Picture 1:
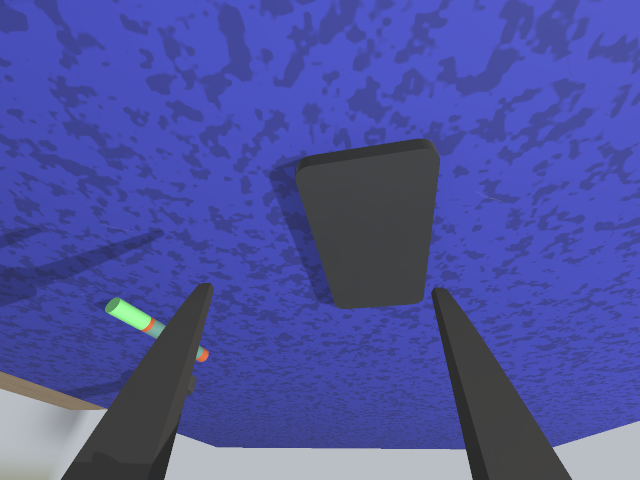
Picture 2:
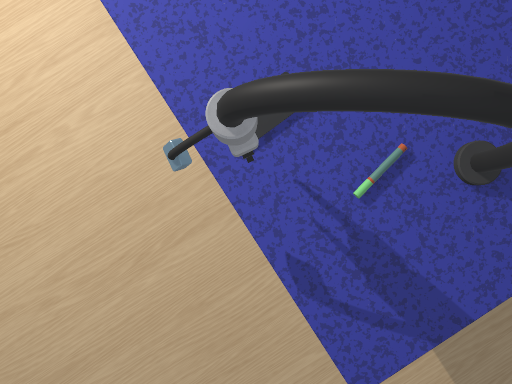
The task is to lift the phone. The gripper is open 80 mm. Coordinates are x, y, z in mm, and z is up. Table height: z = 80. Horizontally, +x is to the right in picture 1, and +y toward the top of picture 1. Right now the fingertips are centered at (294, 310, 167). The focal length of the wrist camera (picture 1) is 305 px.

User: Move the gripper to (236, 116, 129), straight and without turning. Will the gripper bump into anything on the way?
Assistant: No.

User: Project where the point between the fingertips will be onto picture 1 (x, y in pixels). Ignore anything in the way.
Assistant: (259, 362)

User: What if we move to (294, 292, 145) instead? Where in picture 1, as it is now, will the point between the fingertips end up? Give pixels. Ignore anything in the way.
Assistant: (322, 266)

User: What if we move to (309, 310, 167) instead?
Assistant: (363, 288)
